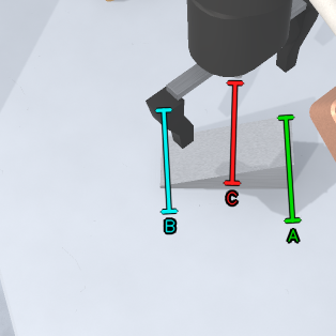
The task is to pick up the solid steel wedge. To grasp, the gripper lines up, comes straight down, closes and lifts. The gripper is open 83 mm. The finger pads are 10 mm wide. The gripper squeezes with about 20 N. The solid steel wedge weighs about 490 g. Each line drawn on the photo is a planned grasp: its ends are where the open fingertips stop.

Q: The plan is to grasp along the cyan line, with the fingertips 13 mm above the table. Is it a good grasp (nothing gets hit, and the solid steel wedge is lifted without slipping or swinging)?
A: No
